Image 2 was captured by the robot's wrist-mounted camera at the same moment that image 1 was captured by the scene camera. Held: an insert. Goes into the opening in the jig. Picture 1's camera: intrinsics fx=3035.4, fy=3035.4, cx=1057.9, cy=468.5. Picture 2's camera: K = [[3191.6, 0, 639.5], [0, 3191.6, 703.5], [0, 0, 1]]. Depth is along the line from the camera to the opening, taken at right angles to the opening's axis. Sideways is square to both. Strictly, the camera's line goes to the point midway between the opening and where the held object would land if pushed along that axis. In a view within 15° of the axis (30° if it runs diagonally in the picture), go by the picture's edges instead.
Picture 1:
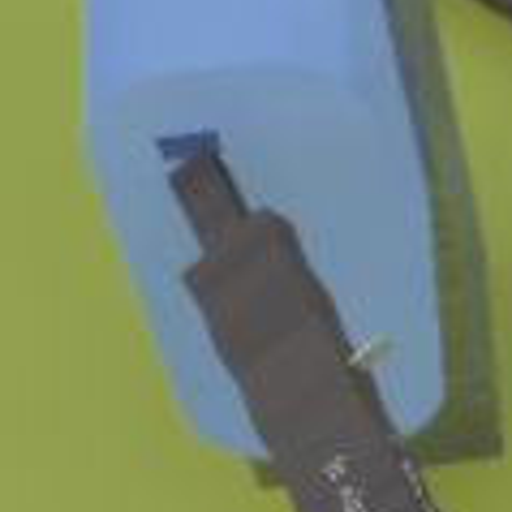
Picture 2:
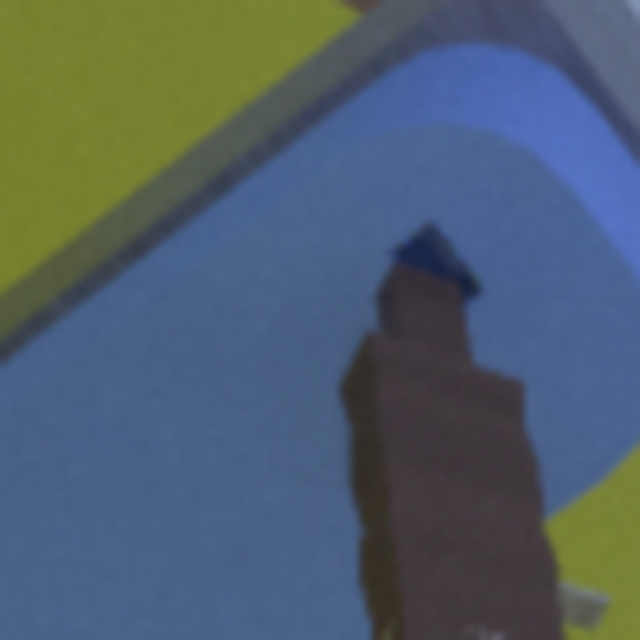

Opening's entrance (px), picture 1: (190, 147)
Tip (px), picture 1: (193, 165)
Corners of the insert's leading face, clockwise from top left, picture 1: (165, 176), (203, 144), (221, 155), (183, 186)
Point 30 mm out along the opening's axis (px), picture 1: (197, 477)
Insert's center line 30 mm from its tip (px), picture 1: (346, 467)
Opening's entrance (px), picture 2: (436, 272)
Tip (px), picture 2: (417, 289)
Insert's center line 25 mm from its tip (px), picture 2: (461, 588)
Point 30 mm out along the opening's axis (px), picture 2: (370, 458)
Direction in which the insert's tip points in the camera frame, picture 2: [-0.13, -0.62, 0.77]
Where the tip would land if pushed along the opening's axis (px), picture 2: (419, 285)
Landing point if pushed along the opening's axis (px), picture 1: (193, 157)
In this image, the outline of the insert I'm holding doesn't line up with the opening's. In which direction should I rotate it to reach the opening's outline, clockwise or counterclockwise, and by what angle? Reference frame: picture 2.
Clockwise, 28°.
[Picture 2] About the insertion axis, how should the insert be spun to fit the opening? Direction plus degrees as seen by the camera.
CW 28°
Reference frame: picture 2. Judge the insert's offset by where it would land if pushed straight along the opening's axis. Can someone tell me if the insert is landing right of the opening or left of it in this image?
It's landing left of it.
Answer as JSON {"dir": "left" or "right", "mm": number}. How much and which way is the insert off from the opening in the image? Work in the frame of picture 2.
{"dir": "left", "mm": 0.6}
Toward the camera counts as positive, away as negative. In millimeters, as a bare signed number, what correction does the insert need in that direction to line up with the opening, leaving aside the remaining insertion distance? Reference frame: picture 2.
0.9
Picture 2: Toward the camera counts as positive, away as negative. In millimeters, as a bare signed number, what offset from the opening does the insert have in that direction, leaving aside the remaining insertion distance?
-0.9
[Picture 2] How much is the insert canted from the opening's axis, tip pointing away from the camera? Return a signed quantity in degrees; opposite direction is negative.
-12
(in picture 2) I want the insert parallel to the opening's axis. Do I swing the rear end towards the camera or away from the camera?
Towards
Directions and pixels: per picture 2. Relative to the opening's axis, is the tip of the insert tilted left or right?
Left
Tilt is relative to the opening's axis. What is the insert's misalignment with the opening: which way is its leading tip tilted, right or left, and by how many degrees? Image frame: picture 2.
Left, 15 degrees
